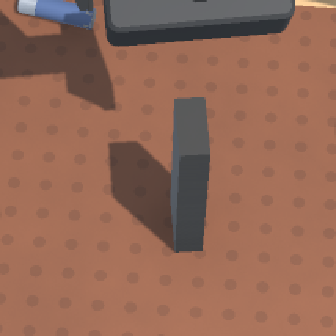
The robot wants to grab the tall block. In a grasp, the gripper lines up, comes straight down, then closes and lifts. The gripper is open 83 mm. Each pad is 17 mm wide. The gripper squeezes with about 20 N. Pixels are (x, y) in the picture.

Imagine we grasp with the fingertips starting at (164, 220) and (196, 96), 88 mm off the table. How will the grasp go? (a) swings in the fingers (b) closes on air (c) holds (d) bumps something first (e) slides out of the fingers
c
